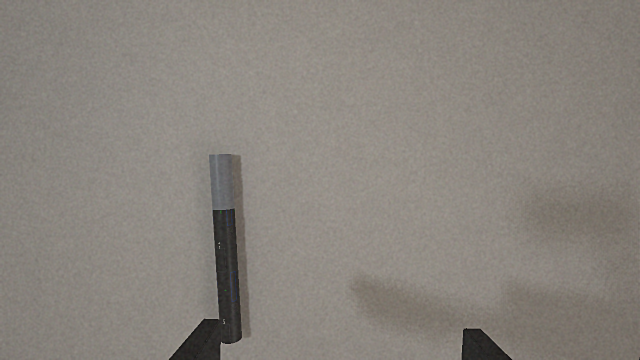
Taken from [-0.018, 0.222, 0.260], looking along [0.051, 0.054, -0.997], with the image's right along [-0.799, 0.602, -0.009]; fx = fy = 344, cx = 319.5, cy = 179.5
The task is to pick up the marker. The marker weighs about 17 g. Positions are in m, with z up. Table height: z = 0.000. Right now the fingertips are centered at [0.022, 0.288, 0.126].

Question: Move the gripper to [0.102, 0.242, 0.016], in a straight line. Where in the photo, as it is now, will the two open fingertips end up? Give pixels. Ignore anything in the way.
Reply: [140, 273] and [275, 278]

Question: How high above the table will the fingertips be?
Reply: 0.016 m

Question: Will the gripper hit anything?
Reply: No

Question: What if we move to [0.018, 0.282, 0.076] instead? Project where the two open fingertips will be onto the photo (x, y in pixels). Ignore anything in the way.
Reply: [247, 279] and [425, 285]

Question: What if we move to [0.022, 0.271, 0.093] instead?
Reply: [219, 278] and [415, 285]

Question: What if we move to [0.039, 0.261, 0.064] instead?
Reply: [200, 264] and [367, 270]

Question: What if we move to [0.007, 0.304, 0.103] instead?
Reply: [280, 322] and [488, 329]

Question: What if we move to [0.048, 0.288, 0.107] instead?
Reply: [188, 350] and [399, 358]
